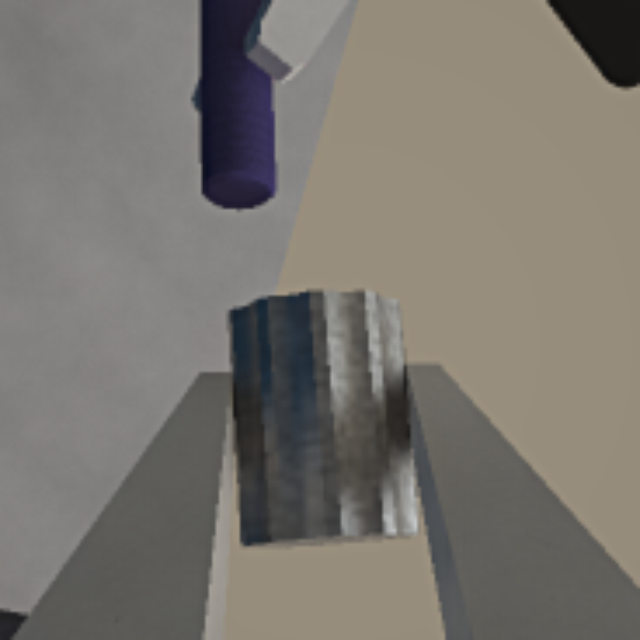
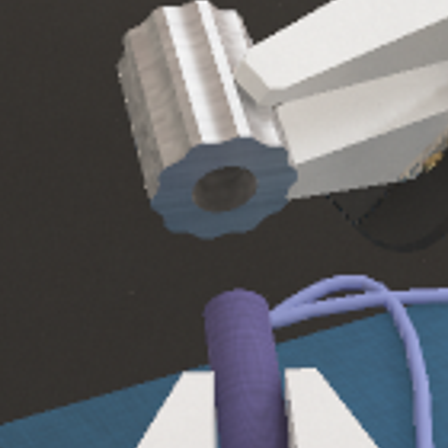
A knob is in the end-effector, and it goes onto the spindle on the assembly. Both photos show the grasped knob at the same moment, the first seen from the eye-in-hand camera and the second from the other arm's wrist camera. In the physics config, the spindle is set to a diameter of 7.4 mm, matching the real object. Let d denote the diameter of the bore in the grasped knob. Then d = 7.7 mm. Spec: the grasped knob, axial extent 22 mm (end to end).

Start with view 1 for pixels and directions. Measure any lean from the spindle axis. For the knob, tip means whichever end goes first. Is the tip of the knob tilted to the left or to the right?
The tip is tilted to the left.
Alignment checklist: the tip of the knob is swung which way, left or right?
left
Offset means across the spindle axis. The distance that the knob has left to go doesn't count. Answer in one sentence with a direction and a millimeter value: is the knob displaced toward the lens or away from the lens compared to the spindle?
It is displaced 5 mm away from the lens.
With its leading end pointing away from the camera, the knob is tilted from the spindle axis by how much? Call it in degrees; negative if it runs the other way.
-9
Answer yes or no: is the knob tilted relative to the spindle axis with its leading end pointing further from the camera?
no
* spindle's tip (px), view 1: (239, 194)
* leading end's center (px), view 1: (313, 312)
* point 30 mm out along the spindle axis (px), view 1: (245, 491)
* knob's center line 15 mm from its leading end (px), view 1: (324, 462)
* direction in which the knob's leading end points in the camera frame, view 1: [-0.07, -0.98, 0.20]
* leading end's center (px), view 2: (224, 189)
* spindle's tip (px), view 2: (235, 308)
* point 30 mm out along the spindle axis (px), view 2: (210, 139)
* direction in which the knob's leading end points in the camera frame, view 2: [0.24, 0.82, -0.51]
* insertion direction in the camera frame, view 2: [0.13, 0.77, -0.62]
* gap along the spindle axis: 11 mm
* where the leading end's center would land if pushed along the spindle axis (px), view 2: (235, 258)
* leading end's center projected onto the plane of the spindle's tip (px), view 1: (309, 213)
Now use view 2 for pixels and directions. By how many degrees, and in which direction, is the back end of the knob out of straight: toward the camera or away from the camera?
7°, toward the camera
